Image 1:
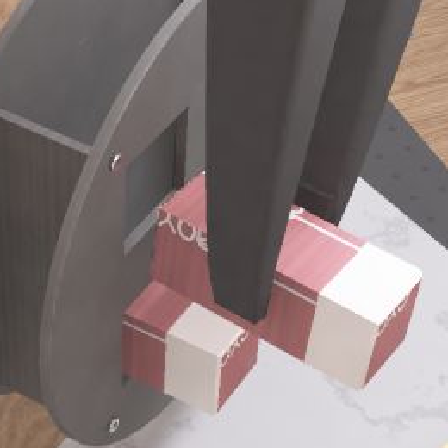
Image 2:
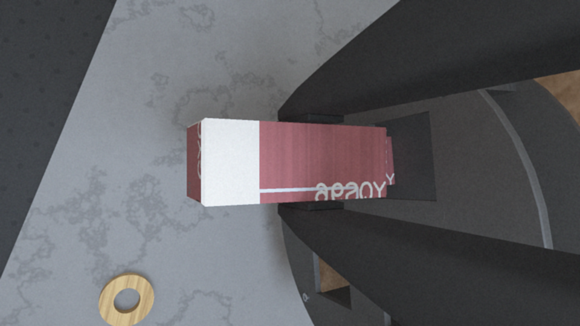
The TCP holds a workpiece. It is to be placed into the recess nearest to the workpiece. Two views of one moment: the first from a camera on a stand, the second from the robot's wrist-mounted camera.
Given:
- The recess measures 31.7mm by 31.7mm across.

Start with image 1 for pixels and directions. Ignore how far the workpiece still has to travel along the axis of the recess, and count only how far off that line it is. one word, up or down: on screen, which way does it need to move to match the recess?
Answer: up
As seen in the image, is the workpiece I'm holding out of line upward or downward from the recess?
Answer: downward
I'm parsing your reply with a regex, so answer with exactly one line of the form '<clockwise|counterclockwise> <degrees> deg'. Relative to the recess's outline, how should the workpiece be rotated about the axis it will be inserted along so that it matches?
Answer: counterclockwise 3.1 deg
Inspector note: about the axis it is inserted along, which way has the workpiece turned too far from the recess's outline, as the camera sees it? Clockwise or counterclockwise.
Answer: clockwise
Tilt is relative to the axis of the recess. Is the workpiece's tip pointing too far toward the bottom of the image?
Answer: No
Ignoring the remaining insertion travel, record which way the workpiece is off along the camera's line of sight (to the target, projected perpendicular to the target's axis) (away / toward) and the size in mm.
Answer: Away, 8 mm
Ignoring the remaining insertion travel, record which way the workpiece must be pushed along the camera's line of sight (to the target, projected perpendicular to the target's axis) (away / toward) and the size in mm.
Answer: Toward, 8 mm
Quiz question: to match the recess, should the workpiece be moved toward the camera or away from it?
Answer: Toward it
